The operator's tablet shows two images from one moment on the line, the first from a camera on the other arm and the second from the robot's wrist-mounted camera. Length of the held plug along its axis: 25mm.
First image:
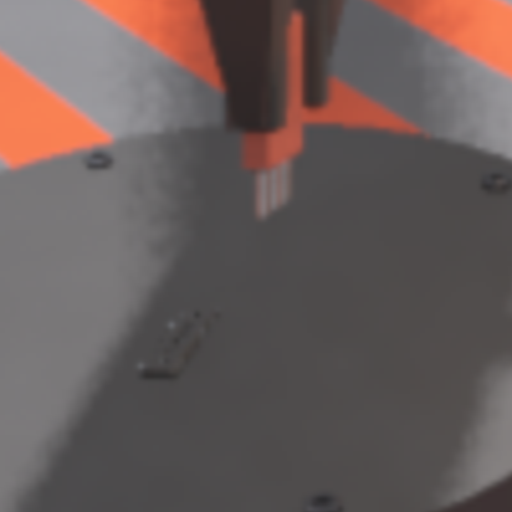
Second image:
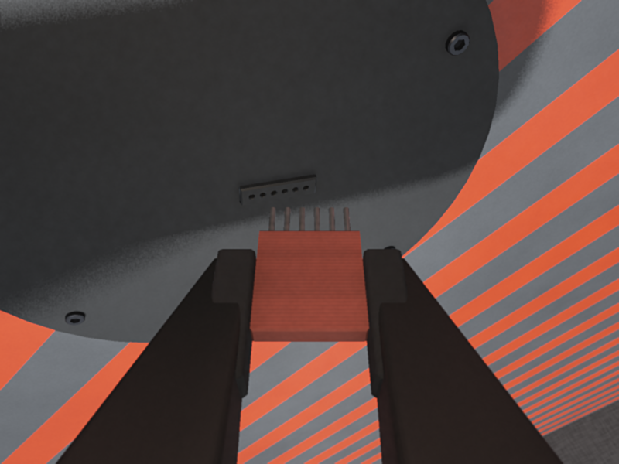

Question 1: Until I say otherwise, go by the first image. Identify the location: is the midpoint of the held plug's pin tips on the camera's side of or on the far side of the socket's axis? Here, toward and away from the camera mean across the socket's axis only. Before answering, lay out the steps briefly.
The first image: tip at (272, 208), socket at (179, 337)
The second image: tip at (309, 209), socket at (279, 192)
Let g be the gap along the axis, d the offset away from the first image's camera, and s the offset to the right in the first image
s ≈ 14.8 mm
In the first image it looks 14.9 mm out along the axis: 0.87 g + 0.49 d - 0.01 s = 14.9
In the second image it looks 3.9 mm across the axis (right is positive): -0.99 d - 0.13 s = 3.9
Solving: g = 20.6 mm, d = -5.9 mm
So: camera's side

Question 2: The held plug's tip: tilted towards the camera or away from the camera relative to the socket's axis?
towards

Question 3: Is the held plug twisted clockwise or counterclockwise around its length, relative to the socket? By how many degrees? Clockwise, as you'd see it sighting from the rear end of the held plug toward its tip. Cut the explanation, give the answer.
4° counterclockwise

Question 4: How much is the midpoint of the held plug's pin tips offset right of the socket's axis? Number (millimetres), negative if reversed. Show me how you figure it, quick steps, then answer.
Tip at (272, 208), socket at (179, 337)
Gap along the axis ≈ 20.7 mm
Pushed straight in, it lands at (289, 343)
Its miss has a component of 108.0 px right
Scale that way ≈ 7.28 px/mm
Offset = 108.0 / 7.28 = 14.8 mm
So: 14.8

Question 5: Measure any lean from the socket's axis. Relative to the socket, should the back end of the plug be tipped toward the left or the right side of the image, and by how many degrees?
Toward the left side, 7 degrees
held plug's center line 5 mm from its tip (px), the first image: (272, 171)
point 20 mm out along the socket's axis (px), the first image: (159, 208)
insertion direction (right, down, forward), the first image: [0.09, 0.83, 0.55]
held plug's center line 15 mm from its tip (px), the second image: (309, 279)
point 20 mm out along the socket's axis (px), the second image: (305, 260)
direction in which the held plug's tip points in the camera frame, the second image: [0.00, -0.75, 0.66]
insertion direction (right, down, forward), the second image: [-0.30, -0.74, 0.60]
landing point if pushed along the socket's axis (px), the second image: (278, 136)

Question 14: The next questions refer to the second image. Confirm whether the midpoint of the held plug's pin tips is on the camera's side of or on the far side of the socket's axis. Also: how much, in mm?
15.4 mm to the camera's side

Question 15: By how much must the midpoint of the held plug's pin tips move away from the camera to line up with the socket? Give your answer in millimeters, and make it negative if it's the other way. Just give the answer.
15.4
